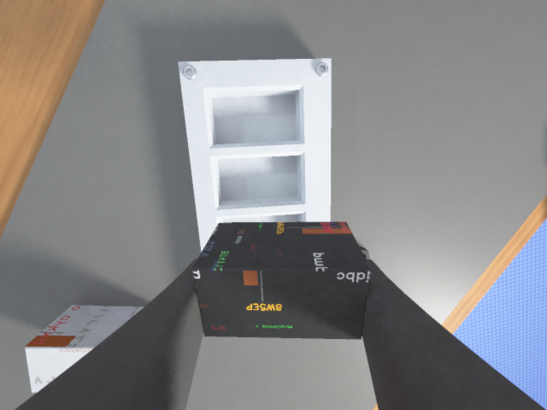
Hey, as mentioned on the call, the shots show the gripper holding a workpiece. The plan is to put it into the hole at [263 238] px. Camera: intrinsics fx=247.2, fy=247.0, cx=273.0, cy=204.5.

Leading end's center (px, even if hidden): (282, 250)
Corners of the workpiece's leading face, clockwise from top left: (220, 223), (344, 222), (339, 276), (226, 275)
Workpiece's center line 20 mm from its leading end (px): (281, 283)
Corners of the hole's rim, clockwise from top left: (219, 219), (302, 214), (303, 255), (224, 262)
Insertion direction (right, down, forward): [-0.09, -0.22, 0.97]
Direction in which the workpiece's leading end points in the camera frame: [0.05, -0.37, 0.93]
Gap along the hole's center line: 52 mm
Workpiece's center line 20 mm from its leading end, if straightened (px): (289, 275)
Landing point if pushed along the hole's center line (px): (271, 215)
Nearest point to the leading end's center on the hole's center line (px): (268, 283)

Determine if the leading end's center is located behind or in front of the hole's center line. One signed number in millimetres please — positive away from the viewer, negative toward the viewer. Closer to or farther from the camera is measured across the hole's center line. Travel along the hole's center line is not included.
-13

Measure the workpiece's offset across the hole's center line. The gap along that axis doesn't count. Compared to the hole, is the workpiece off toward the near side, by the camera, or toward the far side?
Toward the near side, 13 mm.

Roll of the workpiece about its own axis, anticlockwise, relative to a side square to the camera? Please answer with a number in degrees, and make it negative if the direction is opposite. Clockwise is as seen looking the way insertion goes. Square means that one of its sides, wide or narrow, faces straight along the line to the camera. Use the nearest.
2

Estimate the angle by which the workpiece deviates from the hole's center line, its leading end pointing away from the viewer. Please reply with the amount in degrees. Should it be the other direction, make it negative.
-7

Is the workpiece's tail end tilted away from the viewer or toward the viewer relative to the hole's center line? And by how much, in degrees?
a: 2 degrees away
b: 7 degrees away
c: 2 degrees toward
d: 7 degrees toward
b

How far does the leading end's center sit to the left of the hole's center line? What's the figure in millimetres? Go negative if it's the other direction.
-8

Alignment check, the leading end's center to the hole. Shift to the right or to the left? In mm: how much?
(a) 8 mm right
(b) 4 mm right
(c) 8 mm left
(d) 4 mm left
c

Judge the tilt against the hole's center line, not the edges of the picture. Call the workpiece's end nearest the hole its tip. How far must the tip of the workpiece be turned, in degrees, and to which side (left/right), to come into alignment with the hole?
9 degrees, left
